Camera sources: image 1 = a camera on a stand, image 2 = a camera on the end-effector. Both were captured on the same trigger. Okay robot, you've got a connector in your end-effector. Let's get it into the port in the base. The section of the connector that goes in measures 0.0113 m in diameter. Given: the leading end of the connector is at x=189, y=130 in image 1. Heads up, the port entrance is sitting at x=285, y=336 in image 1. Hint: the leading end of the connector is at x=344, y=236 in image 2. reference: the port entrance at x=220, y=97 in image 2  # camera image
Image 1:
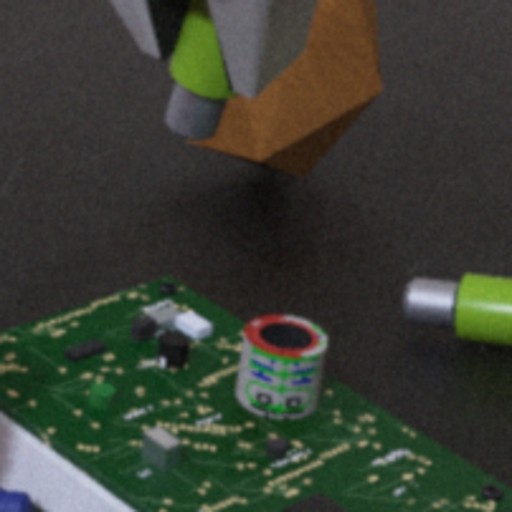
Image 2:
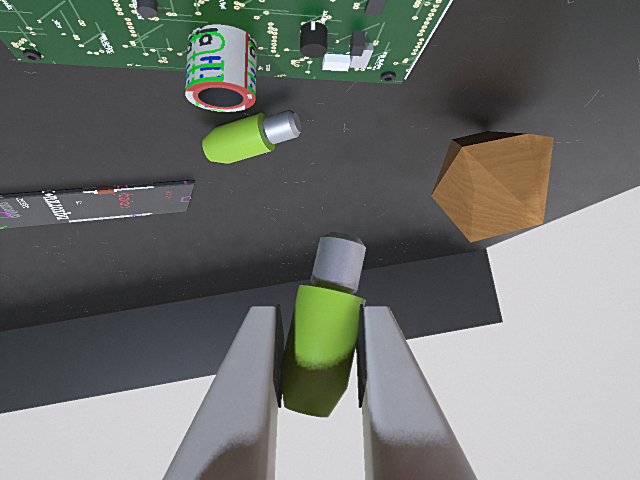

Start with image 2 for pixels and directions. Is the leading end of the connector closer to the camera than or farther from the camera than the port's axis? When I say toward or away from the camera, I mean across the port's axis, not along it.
Closer

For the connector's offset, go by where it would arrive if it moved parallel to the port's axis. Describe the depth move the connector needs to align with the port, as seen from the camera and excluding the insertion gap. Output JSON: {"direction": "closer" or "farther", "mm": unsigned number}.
{"direction": "farther", "mm": 3.9}

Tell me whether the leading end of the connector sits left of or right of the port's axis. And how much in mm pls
31.2 mm right

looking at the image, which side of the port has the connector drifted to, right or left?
right

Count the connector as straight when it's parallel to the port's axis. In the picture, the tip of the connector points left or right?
right
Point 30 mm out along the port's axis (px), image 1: x=305, y=210
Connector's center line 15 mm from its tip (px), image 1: x=208, y=72
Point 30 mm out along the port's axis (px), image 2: x=216, y=211
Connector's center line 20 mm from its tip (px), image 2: x=326, y=318
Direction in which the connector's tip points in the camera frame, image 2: [0.22, -0.96, 0.18]
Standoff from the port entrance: 36.7 mm
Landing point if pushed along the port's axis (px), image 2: x=343, y=95
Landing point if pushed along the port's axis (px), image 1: x=169, y=281
